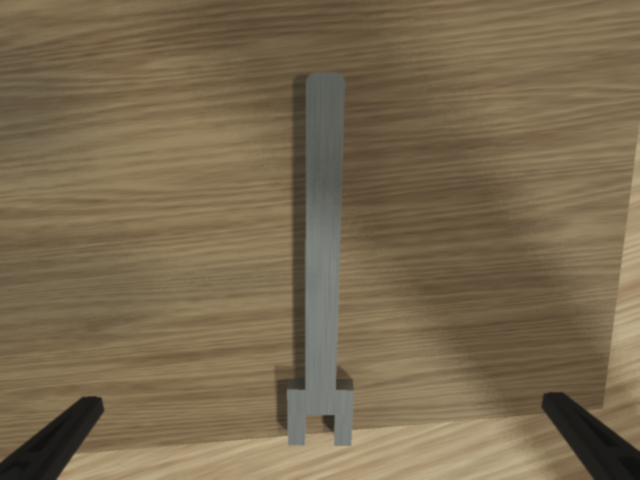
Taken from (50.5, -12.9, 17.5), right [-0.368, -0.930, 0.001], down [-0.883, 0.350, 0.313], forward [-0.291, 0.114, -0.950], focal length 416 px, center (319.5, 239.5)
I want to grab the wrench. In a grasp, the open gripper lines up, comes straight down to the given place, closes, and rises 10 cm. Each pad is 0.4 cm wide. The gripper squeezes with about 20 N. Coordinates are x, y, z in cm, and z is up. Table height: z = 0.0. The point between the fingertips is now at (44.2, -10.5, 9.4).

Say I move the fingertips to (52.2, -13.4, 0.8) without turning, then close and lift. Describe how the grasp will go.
The fingers miss it, and close on air.

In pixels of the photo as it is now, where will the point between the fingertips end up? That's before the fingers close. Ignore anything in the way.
(313, 52)

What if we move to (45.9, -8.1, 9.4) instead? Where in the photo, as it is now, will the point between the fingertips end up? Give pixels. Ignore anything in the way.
(197, 377)
